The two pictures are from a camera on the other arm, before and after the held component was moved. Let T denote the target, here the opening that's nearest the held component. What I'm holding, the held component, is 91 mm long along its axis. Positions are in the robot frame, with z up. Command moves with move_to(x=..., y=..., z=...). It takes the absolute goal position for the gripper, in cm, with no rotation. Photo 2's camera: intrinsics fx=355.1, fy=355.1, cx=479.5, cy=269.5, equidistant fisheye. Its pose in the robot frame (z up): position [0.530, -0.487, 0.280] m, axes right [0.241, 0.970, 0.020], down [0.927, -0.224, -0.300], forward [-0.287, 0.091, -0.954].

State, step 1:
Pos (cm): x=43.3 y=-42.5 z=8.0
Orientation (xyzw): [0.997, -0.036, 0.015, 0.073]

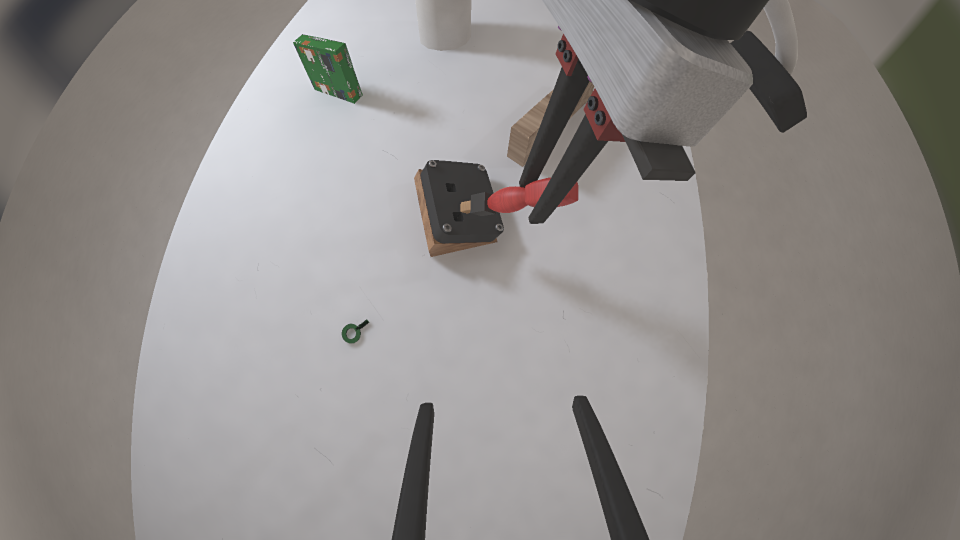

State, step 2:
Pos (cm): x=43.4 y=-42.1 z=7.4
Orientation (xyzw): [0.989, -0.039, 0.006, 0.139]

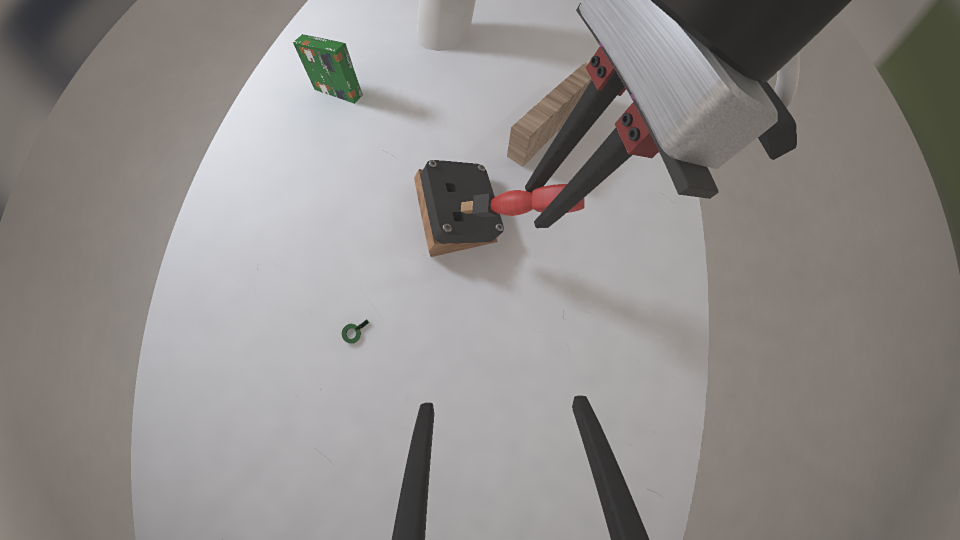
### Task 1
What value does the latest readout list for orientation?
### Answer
[0.989, -0.039, 0.006, 0.139]
